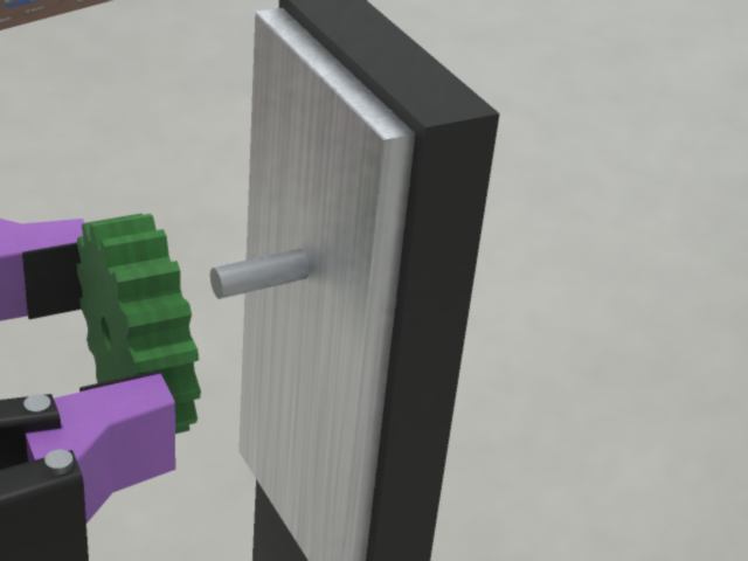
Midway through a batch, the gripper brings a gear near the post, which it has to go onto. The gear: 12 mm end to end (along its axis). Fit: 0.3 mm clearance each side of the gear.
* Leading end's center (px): (164, 321)
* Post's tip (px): (216, 283)
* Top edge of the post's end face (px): (212, 267)
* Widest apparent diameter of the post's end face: 32 px
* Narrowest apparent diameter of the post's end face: 11 px
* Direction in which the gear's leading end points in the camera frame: [0.91, -0.19, 0.38]
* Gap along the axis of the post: 12 mm
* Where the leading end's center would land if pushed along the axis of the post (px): (218, 309)
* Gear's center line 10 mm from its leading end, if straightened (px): (117, 333)
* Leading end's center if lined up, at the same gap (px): (162, 295)

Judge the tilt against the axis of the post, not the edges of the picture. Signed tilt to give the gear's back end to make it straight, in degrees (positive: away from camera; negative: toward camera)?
-3°

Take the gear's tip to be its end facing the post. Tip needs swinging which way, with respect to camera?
Away from the camera.

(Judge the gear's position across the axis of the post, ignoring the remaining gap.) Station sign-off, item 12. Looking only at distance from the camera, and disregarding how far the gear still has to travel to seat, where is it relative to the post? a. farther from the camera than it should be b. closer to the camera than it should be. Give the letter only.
a

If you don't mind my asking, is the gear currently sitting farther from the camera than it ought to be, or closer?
farther
